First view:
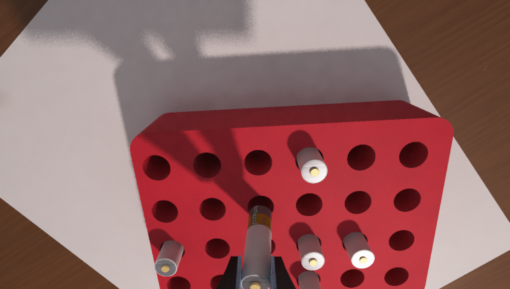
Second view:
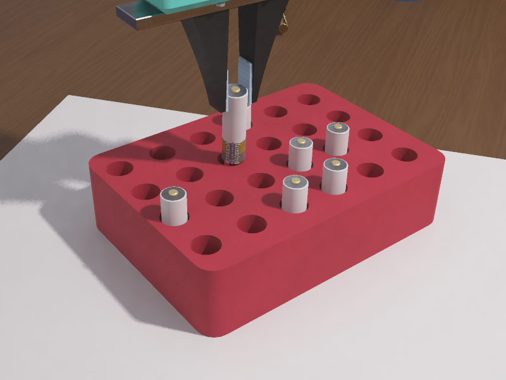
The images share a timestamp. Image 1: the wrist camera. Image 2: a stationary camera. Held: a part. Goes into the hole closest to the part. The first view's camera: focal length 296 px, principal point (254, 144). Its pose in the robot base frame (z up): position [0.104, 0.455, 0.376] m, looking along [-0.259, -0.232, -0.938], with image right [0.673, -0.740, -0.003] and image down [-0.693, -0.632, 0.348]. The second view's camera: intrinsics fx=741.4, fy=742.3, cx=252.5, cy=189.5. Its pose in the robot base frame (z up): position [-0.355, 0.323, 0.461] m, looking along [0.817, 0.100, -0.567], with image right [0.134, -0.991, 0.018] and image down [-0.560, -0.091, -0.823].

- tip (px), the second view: (233, 156)
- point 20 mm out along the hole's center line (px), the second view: (230, 130)
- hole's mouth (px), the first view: (260, 207)
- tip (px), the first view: (260, 214)
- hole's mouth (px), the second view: (230, 158)
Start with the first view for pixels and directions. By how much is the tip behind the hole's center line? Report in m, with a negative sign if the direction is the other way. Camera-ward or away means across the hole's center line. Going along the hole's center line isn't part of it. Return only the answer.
0.0032
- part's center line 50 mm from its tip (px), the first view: (255, 285)
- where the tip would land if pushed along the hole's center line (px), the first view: (260, 211)
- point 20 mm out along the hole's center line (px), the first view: (261, 226)
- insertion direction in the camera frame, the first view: [0.00, -0.35, 0.94]
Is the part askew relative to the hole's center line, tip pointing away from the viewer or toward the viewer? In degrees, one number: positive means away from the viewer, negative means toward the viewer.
-7.8
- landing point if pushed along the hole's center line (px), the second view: (233, 160)
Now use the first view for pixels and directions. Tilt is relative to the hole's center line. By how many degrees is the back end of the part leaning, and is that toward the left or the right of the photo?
3.9°, toward the left.
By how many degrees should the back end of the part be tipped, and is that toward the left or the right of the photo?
3.9°, toward the right.
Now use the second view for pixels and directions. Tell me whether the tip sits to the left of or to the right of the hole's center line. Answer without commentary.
right
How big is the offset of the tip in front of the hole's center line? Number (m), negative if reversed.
0.0027
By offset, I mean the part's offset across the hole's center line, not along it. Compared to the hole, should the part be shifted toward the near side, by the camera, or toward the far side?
Toward the far side, 2.7 mm.
